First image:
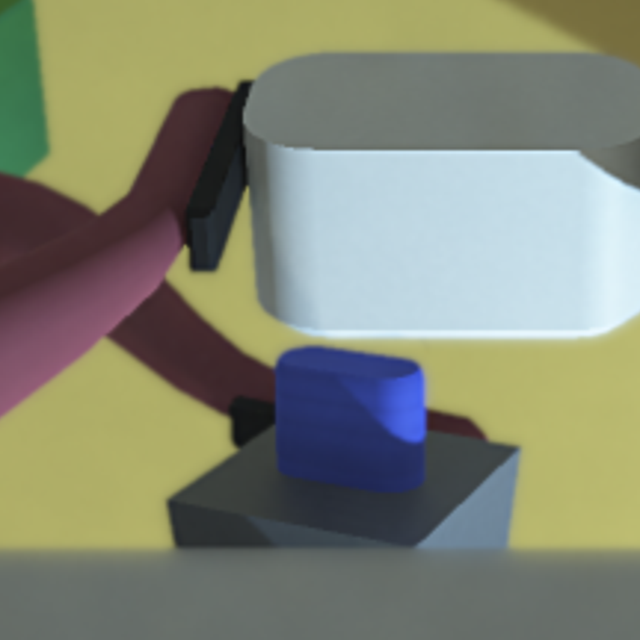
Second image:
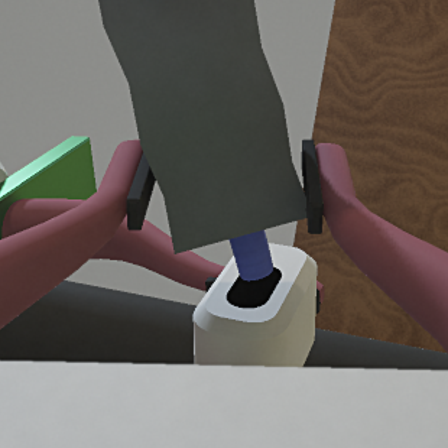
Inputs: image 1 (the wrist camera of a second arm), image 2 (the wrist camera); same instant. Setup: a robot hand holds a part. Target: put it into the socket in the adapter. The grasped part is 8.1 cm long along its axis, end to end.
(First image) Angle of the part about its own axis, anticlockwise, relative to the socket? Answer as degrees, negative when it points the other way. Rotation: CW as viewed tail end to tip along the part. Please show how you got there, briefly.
Across its tip, its midline runs from [283, 351] to [416, 371]
Matched to the socket, that would run from [273, 361] to [423, 361]
So it's rolled about 23° anticlockwise
Final answer: 23
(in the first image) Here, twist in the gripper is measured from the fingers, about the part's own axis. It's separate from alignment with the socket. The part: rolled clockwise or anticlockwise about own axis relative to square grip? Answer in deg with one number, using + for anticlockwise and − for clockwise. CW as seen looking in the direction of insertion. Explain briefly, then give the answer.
Across its tip, its midline runs from [283, 351] to [416, 371]
Square in the fingers, that would run from [280, 353] to [418, 369]
So it's rolled about 4° anticlockwise
Final answer: 4
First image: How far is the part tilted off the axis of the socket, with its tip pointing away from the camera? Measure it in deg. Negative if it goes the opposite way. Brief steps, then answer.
Tip at [348, 361]
10 mm back along its center line: [350, 486]
If it were straight, that would be at [353, 466]
The difference has a component of 23.3 px nearer to the camera
At about 8.45 px/mm, that's 23.3 / 8.45 = 2.8 mm
Its tail end leans asin(2.8 / 10) = 16° that way, so its tip points further from the camera
Final answer: 16
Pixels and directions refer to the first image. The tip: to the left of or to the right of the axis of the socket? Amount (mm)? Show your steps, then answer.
Tip at [348, 361], socket at [426, 291]
Gap along the axis ≈ 7.7 mm
Pushed straight in, it lands at [344, 276]
Its miss has a component of 80.5 px to the left
Scale that way ≈ 13.59 px/mm
Offset = 80.5 / 13.59 = 5.9 mm
Final answer: left, 5.9 mm
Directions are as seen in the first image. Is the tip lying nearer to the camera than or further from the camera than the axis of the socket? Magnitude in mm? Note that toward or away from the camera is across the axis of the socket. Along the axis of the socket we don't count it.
further, 2.6 mm
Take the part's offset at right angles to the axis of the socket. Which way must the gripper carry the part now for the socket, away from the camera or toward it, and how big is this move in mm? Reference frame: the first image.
Toward the camera, 2.6 mm.
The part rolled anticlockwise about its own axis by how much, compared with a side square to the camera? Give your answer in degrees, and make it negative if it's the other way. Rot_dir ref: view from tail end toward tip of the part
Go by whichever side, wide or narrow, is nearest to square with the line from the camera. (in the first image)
28
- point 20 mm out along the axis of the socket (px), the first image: [431, 507]
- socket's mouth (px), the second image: [254, 285]
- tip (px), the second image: [255, 263]
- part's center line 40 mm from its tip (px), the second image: [181, 5]
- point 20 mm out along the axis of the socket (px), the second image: [255, 170]
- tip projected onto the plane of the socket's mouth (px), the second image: [255, 307]
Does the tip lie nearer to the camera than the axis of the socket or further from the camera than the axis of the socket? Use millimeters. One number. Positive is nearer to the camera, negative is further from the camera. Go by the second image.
6.5
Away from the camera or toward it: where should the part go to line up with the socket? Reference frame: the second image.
Away from it
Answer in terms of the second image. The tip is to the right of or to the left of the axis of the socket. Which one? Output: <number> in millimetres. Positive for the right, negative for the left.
0.1
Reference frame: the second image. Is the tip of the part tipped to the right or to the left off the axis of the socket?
right
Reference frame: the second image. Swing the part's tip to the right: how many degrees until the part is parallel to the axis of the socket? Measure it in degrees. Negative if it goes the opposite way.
-15
